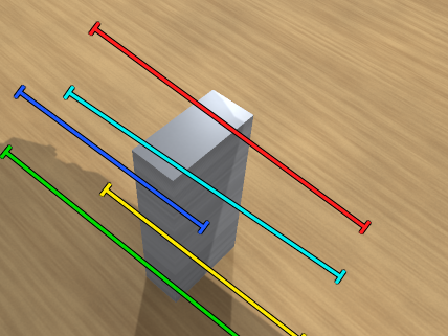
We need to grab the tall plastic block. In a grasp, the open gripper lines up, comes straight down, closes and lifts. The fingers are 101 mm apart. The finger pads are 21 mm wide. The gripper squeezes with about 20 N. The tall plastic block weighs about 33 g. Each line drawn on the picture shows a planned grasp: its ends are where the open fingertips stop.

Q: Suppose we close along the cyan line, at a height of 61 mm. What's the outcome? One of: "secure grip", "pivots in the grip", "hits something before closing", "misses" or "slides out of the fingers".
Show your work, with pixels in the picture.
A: Open fingertips: (68, 92) and (340, 276)
Way in: clear.
The fingers overlap it by 10 mm from their tips.
Width at the pads: 15 mm
Once gripped, the pads press on it head-on.
Weight: about 33 g
Center of mass: (192, 207), 7 mm horizontally from the middle of where it's gripped
The pads can hold that.
Answer: secure grip
